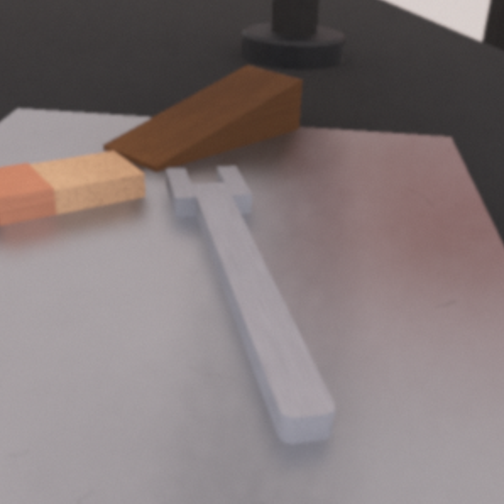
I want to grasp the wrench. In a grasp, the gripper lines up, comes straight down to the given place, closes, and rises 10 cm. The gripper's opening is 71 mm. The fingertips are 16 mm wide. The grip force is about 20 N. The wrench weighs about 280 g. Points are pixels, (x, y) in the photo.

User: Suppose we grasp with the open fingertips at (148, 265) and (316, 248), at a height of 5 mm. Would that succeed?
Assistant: Yes
